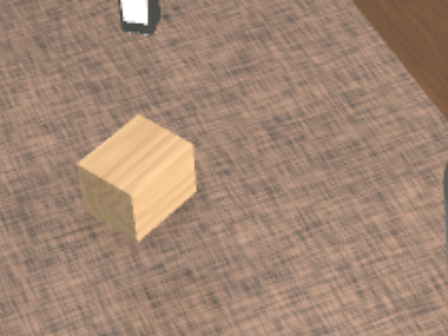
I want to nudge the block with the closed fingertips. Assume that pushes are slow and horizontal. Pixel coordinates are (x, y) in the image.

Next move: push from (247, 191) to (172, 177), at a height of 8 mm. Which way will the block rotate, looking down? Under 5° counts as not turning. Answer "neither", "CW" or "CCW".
CCW
